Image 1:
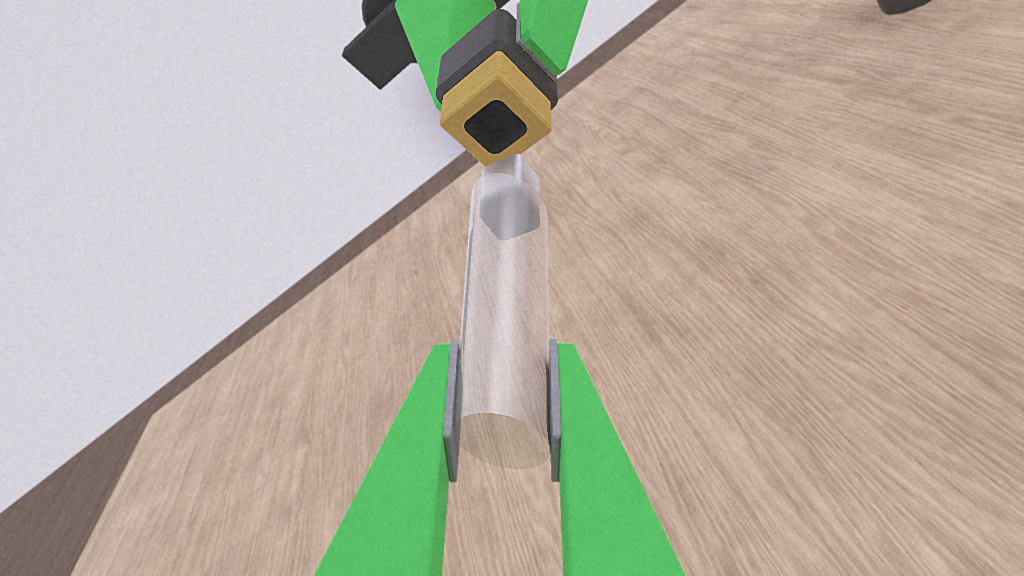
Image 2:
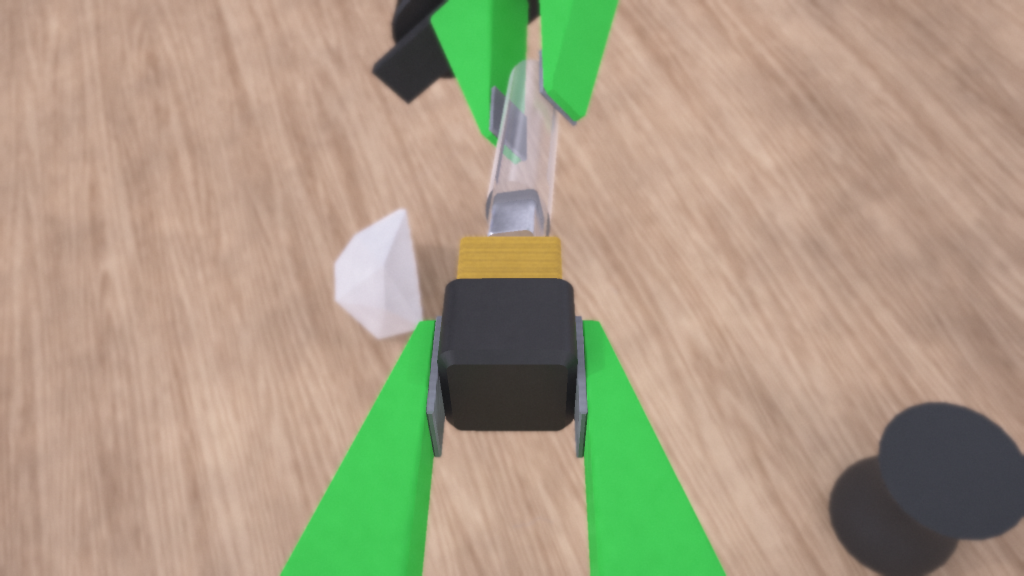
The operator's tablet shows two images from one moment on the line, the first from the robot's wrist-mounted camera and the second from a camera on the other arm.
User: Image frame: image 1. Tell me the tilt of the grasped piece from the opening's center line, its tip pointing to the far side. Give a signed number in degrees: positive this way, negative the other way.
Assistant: -5.4
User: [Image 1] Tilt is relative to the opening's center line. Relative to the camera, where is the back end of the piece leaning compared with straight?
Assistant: Away from the camera
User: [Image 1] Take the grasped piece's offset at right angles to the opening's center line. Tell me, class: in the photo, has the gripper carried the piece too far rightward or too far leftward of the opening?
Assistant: It has carried it too far rightward.
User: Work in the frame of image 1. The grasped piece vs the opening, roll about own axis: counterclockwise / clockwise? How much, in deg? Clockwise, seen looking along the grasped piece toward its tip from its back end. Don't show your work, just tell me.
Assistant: Clockwise, 11.7 degrees
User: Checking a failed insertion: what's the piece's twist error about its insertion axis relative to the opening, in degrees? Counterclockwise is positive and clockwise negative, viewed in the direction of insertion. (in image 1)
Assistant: -11.7°
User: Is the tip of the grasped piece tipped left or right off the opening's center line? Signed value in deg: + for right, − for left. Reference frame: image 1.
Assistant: 0.5
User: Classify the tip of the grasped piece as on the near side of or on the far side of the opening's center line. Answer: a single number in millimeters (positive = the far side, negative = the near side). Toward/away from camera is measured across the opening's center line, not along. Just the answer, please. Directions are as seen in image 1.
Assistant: 3.4
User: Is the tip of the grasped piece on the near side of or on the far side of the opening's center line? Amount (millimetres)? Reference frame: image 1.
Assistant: Far side, 3.4 mm
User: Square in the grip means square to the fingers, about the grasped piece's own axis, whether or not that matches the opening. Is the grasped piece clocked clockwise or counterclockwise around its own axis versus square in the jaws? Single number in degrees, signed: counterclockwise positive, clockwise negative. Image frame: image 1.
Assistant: 29.0
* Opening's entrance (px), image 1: (495, 127)
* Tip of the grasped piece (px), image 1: (511, 174)
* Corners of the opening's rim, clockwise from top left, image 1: (459, 125), (497, 96), (531, 129), (494, 157)
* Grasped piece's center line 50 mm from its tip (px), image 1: (503, 430)
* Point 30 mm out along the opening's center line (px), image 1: (491, 238)
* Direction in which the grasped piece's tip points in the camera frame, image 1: [0.02, -0.77, 0.64]
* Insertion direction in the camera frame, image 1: [0.01, -0.71, 0.71]
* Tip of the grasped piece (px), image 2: (514, 249)
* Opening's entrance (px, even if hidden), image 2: (511, 270)
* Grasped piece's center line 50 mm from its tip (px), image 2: (534, 98)
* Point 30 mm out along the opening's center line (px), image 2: (514, 151)
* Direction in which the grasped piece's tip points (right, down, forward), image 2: [-0.09, 0.68, -0.72]
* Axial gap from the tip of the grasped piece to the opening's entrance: 9.3 mm
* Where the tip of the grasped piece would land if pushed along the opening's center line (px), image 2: (513, 290)
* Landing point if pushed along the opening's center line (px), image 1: (511, 144)
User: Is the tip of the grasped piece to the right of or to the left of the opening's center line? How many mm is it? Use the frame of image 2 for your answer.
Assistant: Right, 0.4 mm
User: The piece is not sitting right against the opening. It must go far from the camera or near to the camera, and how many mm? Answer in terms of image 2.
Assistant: Near to the camera, by 4.5 mm.
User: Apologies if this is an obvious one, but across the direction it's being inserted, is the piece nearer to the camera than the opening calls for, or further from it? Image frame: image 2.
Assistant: further
